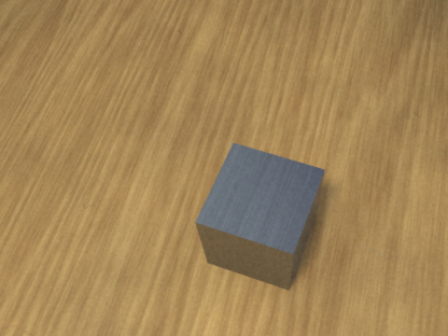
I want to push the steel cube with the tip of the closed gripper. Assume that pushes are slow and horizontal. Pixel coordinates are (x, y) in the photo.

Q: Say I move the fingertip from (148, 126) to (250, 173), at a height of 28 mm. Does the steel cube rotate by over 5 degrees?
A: Yes.
